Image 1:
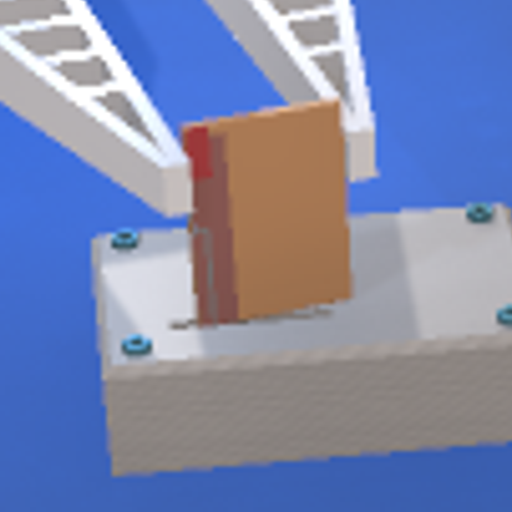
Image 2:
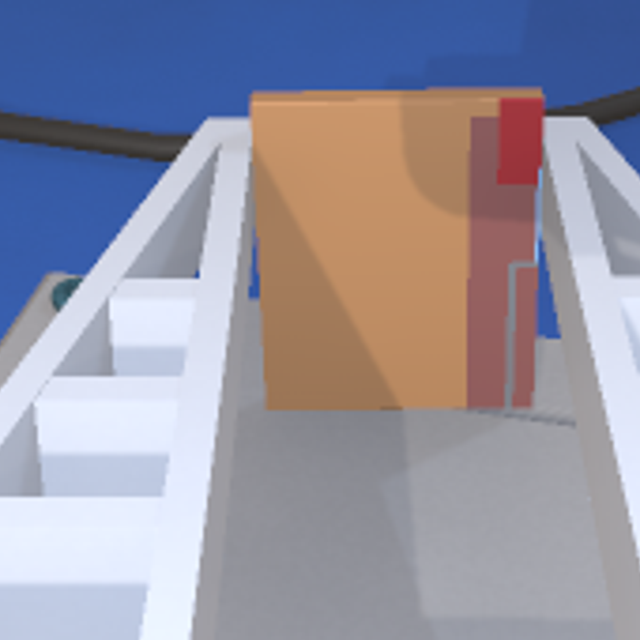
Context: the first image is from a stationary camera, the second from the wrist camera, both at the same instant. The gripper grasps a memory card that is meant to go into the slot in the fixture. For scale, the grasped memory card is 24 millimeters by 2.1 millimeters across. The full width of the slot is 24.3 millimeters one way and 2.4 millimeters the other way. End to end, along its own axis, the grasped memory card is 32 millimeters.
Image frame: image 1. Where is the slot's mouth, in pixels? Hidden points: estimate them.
(250, 319)
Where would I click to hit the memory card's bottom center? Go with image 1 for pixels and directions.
(275, 311)
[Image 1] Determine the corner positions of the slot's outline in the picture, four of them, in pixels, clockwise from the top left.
(169, 322), (330, 309), (332, 316), (170, 329)
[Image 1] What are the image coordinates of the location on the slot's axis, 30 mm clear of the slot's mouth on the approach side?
(236, 133)
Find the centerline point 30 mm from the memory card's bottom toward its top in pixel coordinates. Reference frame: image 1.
(261, 125)
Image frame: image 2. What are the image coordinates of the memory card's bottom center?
(399, 403)
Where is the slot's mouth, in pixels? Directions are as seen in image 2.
(443, 399)
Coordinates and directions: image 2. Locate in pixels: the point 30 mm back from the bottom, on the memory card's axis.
(396, 116)
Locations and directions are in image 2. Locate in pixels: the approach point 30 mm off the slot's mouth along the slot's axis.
(445, 112)
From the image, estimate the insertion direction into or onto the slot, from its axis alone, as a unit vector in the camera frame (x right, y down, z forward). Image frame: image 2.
[0.02, 0.90, 0.44]
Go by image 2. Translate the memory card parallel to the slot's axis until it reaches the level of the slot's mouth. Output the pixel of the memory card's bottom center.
(399, 404)
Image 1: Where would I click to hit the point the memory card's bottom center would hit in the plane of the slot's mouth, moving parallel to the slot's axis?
(275, 312)
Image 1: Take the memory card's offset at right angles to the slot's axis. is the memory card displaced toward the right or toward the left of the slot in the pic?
toward the right
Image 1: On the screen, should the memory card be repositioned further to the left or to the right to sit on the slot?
It should be repositioned further to the left.
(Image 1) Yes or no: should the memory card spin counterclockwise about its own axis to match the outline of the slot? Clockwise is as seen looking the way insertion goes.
No
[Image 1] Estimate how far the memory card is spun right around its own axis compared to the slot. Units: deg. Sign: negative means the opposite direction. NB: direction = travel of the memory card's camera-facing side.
+13
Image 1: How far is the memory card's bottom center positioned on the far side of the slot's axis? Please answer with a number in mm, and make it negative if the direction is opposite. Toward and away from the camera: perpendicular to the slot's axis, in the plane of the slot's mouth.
+1.8
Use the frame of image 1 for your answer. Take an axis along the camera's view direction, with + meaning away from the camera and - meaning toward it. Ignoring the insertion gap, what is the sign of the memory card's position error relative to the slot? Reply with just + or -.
+
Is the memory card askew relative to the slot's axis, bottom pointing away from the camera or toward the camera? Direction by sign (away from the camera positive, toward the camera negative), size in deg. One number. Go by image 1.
0
